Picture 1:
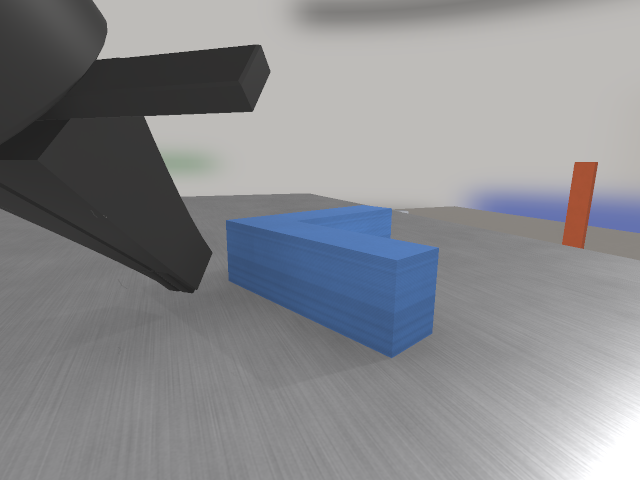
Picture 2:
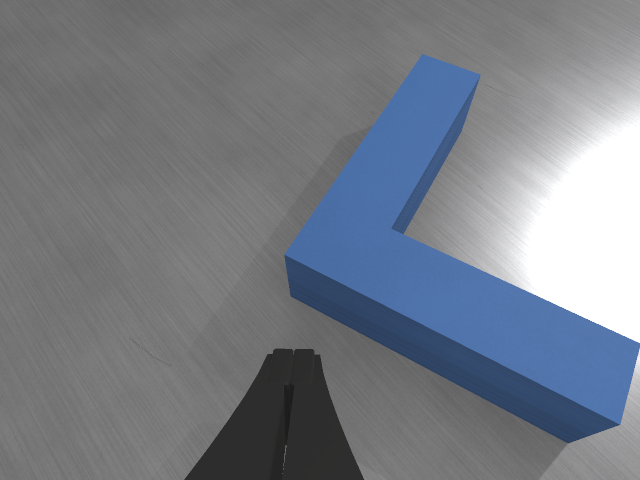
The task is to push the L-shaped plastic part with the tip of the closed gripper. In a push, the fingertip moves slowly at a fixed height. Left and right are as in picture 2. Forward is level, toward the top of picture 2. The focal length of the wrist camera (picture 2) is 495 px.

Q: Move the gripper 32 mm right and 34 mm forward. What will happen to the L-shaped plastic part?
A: It slides along with almost no turn.

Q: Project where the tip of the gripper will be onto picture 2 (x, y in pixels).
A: [389, 279]

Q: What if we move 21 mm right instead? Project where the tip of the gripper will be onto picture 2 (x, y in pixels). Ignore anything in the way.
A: [361, 377]

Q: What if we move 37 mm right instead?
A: [411, 376]

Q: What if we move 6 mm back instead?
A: [293, 395]

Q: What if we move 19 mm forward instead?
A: [295, 318]
